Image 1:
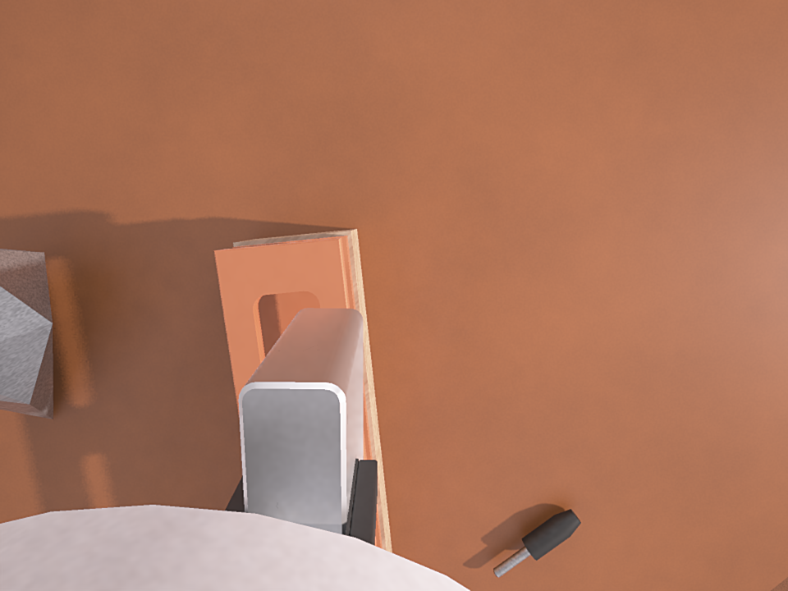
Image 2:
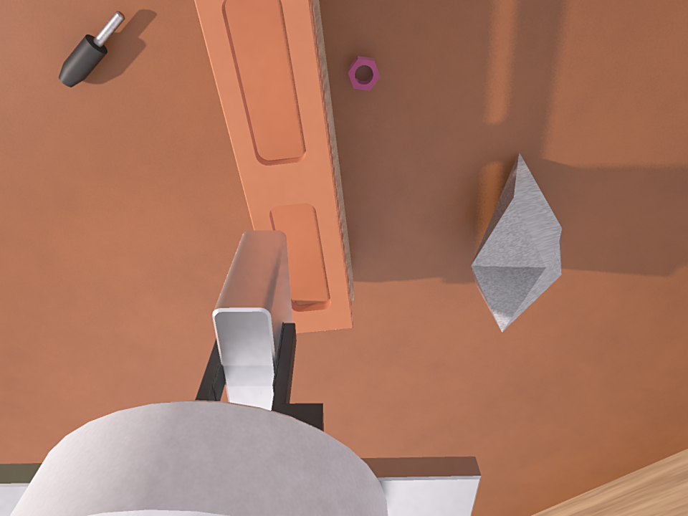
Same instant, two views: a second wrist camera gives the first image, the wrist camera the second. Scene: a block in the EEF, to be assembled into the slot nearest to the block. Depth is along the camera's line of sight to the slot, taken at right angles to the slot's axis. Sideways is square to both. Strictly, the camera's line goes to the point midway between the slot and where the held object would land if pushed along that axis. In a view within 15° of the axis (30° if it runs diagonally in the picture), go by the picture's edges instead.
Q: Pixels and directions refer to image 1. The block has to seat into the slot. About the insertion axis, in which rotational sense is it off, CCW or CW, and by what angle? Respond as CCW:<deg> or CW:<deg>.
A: CW:6
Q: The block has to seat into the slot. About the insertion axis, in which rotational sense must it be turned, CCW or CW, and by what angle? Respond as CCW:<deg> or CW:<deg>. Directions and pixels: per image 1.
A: CCW:6
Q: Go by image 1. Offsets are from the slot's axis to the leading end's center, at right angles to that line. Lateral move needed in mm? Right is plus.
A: -11.4 mm
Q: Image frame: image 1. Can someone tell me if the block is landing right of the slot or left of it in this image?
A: It's landing right of it.
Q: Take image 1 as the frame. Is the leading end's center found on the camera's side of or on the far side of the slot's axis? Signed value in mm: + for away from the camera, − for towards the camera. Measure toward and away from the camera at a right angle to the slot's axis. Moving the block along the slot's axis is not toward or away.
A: -5.8
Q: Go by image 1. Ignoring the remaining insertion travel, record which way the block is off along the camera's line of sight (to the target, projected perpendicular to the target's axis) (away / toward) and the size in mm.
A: Toward, 5.8 mm
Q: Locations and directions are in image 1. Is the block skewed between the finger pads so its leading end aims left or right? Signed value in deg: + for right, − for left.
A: 0
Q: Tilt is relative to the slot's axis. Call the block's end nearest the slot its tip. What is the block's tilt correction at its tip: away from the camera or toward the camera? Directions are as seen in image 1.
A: The tip needs 3° away from the camera.
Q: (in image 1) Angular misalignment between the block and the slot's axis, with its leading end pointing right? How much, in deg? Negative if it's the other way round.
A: -2
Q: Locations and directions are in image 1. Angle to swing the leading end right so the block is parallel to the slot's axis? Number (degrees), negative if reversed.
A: 2
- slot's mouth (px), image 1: [297, 388]
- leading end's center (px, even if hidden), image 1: [331, 409]
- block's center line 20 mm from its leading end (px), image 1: [321, 446]
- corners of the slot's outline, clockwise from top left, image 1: [250, 296], [318, 289], [340, 476], [277, 481]
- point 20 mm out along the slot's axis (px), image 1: [283, 413]
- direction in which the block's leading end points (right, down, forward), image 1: [0.00, -0.21, 0.98]
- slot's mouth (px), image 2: [302, 261]
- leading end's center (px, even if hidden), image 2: [269, 289]
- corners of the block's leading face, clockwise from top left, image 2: [243, 231], [284, 231], [292, 338], [257, 339]
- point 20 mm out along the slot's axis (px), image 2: [299, 288]
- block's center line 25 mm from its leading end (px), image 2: [261, 326]
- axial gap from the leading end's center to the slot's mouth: 18.9 mm
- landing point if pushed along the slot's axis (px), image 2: [274, 263]
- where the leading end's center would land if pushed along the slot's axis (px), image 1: [338, 386]
